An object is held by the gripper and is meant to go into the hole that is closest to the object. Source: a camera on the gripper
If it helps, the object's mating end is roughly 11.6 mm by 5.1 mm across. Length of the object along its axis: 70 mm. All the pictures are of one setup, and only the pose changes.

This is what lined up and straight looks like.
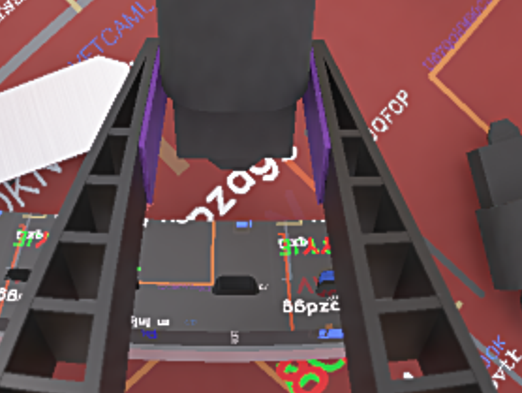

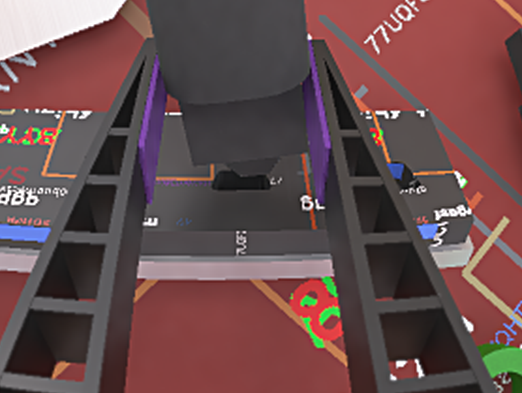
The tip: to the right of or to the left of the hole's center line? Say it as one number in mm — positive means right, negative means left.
2.9

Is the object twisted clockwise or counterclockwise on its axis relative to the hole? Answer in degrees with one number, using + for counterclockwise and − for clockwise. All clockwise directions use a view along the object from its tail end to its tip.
-1

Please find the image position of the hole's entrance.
(241, 179)

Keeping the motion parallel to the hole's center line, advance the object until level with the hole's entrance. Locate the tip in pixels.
(254, 181)

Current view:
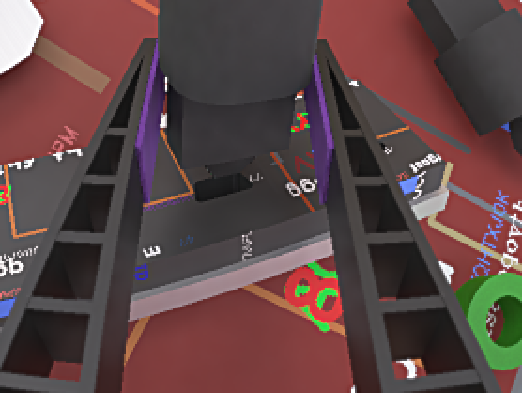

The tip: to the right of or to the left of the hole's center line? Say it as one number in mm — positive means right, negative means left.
1.1

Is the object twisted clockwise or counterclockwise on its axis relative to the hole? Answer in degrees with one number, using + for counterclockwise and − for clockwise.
0

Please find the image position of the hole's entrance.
(221, 185)

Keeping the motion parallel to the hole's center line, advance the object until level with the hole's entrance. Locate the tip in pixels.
(225, 176)

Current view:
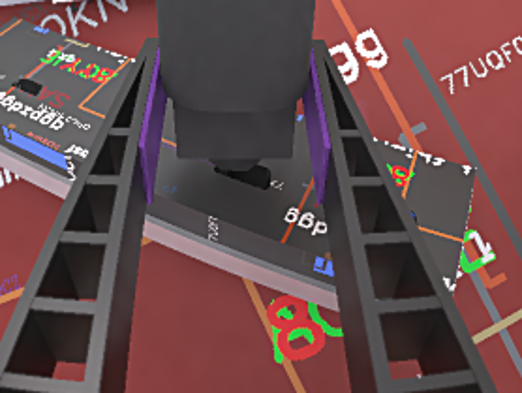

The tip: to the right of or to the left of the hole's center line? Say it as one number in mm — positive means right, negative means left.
-2.4

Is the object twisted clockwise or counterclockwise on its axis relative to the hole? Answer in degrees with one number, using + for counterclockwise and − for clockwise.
24

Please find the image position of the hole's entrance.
(245, 171)

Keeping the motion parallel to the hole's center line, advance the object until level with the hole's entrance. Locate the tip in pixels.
(234, 167)

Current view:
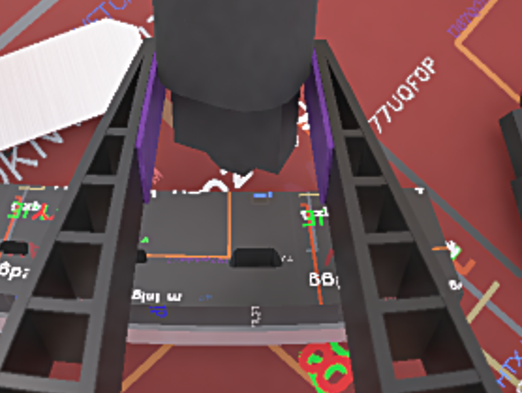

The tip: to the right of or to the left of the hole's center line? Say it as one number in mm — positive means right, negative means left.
-4.9

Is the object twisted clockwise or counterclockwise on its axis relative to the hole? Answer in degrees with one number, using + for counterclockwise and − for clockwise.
-25

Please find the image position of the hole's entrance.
(255, 257)

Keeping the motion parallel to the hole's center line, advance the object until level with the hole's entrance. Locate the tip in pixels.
(235, 250)

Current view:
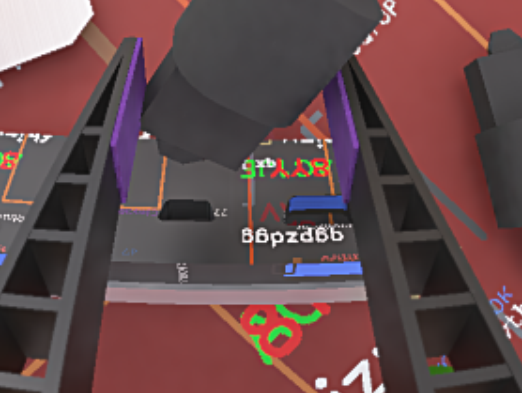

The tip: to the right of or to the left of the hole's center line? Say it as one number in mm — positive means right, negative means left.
-2.2

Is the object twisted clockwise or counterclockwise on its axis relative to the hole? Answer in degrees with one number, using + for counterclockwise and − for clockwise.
2

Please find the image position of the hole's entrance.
(186, 210)

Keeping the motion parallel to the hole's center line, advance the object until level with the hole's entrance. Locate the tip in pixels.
(176, 200)
